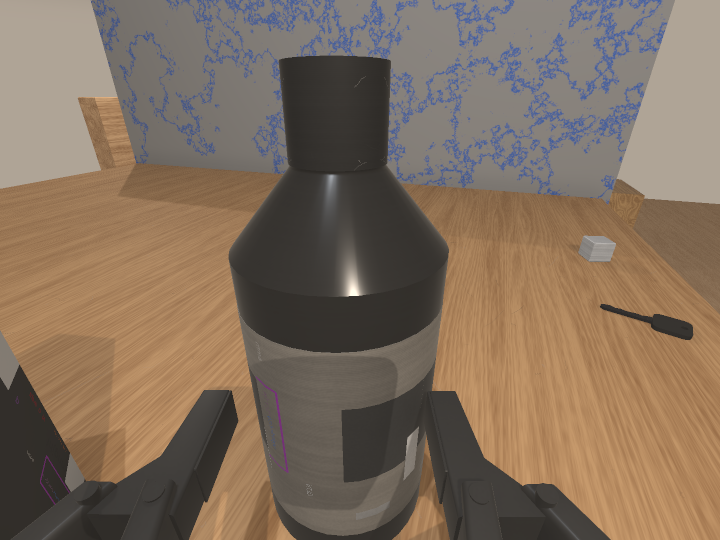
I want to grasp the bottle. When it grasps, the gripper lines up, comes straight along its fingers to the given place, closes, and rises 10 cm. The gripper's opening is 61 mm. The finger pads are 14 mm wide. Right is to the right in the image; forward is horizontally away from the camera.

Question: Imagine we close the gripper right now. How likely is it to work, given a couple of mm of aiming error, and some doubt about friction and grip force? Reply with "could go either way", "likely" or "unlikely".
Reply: unlikely
